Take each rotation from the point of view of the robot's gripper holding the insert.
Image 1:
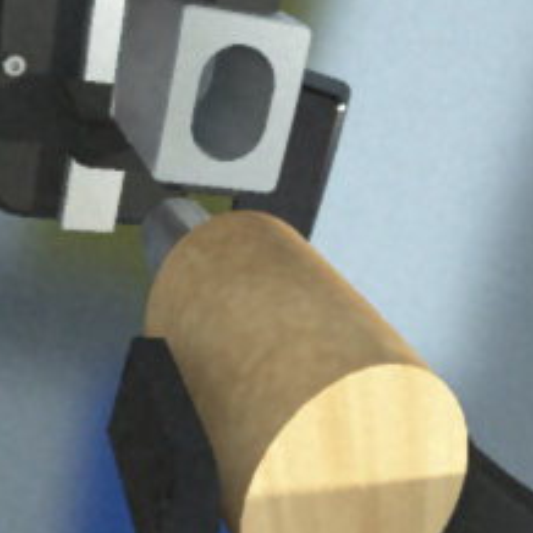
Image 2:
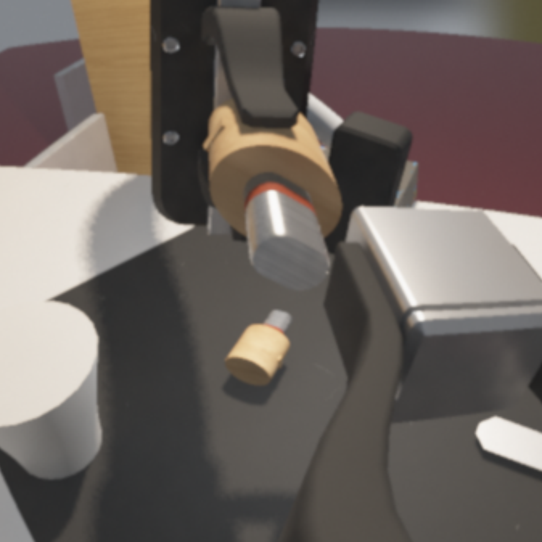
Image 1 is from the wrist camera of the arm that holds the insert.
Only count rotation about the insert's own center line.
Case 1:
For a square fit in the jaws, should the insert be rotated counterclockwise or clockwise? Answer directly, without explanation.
clockwise
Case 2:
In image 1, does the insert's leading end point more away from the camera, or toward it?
away
